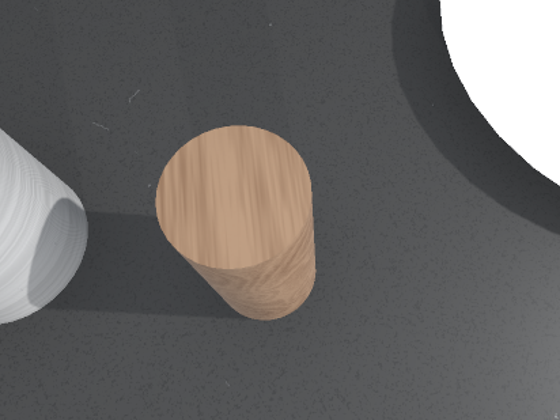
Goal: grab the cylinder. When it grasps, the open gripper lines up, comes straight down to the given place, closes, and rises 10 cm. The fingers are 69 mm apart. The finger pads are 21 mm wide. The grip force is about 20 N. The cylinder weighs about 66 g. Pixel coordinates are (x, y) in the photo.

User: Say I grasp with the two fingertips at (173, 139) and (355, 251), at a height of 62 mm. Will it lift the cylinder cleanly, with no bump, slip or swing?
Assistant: Yes
